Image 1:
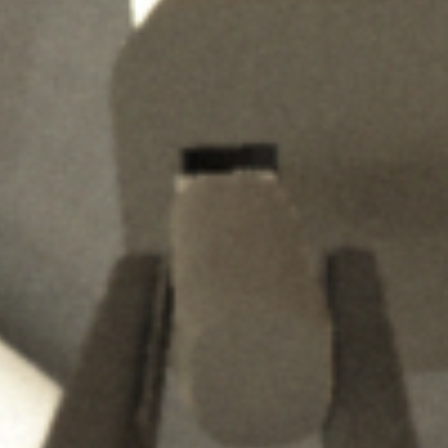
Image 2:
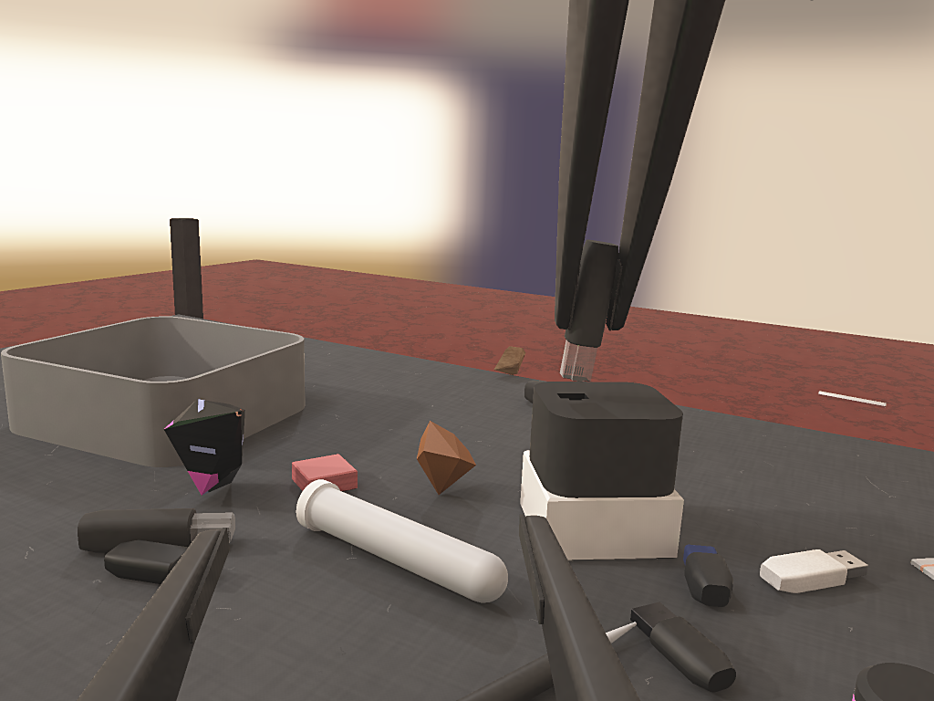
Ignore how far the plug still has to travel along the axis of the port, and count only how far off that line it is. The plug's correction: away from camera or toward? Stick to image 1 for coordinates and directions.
Toward the camera.
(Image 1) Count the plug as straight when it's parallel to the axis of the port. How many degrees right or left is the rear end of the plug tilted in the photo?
7° right.
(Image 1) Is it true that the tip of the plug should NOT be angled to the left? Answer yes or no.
yes
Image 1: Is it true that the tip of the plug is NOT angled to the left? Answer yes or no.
no
